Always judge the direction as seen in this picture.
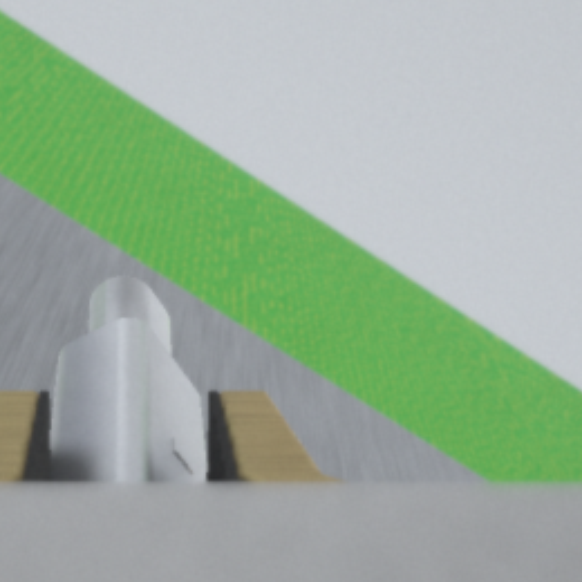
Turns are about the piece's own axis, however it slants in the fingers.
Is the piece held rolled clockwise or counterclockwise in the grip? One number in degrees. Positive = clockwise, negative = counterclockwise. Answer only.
-31

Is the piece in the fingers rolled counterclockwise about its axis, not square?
yes

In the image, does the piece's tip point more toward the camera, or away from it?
away
